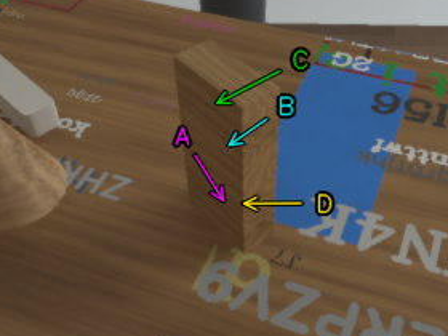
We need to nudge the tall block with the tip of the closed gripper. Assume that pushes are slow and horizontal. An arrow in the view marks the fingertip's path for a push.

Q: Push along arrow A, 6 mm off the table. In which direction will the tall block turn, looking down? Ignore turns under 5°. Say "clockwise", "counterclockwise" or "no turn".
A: no turn

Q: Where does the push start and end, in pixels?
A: From (194, 155) to (223, 200)
